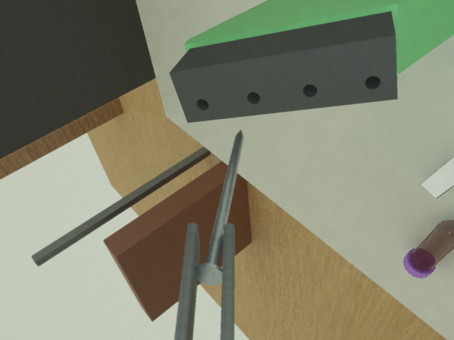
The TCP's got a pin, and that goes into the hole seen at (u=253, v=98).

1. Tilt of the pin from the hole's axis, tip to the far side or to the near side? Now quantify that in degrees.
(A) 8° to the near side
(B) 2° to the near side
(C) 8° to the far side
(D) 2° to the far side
D
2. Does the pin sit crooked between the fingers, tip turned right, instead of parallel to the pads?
yes
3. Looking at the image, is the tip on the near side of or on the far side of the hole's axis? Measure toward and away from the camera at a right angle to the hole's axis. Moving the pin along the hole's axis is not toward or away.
far side
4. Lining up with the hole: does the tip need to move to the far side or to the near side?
near side
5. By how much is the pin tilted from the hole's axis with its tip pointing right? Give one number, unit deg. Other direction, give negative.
-6
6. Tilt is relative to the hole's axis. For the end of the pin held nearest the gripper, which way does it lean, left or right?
right
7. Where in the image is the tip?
(241, 130)
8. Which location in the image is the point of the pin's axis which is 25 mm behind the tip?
(232, 168)
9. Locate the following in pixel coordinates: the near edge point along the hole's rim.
(255, 92)
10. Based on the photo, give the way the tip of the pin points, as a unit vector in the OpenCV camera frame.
[0.14, -0.62, 0.77]
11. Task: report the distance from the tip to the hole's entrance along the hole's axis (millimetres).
12.1
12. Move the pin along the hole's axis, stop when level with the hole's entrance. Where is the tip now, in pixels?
(247, 115)
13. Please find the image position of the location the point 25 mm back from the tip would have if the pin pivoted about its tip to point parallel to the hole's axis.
(225, 167)
